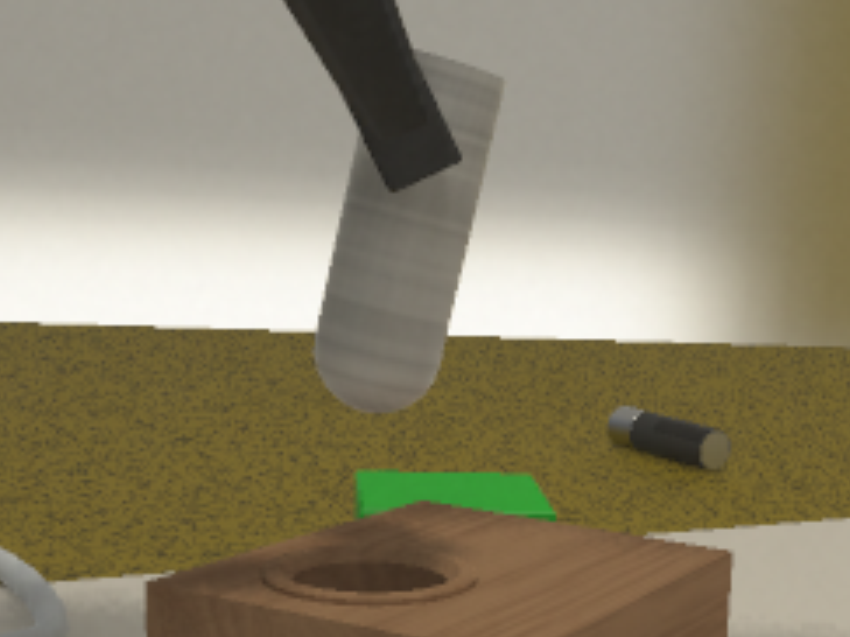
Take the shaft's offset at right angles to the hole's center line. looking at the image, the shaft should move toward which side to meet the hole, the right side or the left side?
the right side

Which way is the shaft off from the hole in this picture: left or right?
left

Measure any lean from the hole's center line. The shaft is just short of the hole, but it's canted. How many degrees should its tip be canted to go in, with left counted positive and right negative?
-12°
